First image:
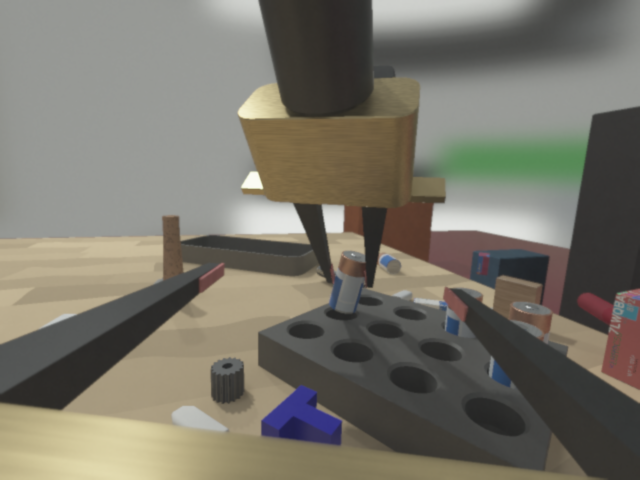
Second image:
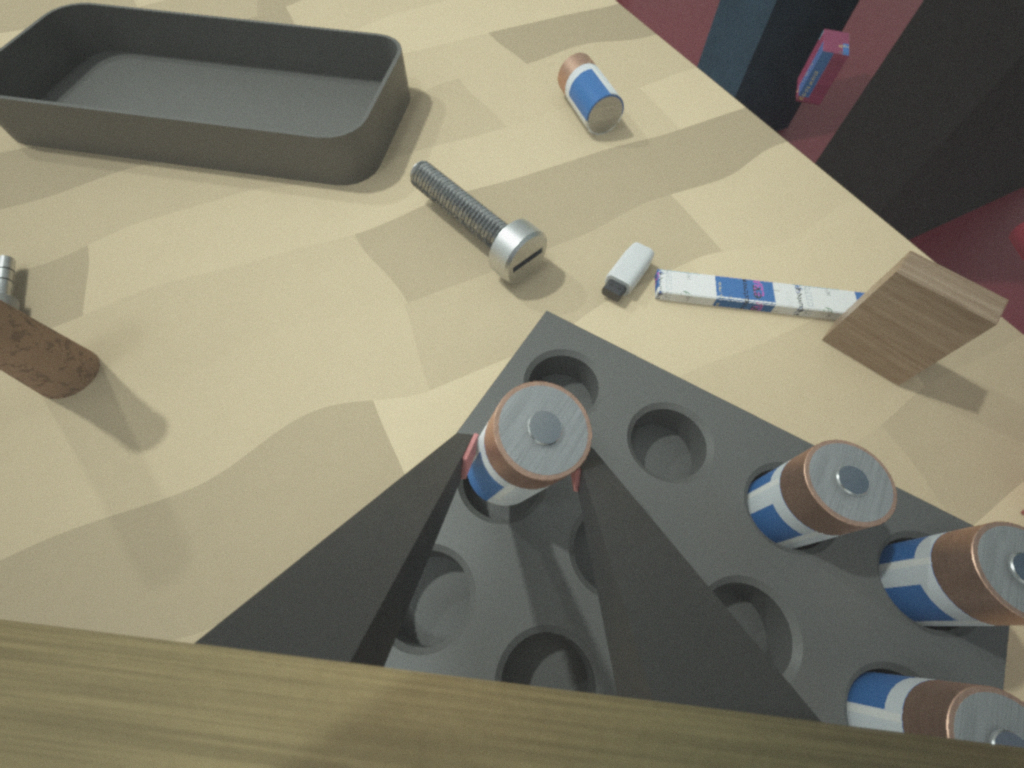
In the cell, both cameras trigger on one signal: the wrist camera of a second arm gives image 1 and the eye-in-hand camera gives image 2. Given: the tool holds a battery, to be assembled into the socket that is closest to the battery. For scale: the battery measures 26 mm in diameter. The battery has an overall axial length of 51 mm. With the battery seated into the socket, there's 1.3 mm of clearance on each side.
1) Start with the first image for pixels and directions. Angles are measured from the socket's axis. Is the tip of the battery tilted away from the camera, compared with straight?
Yes

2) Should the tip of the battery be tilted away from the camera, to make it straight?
No

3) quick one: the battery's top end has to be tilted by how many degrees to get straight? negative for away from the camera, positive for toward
-7°

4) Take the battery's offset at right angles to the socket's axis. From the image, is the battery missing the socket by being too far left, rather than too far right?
No

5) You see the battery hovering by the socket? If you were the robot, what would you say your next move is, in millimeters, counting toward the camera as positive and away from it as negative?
+1.7 mm

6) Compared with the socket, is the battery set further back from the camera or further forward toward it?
Further back

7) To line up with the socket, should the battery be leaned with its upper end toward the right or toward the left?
Its upper end should be leaned toward the left.

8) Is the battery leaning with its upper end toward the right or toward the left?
Its upper end is leaning toward the right.

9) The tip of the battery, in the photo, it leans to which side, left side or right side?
left
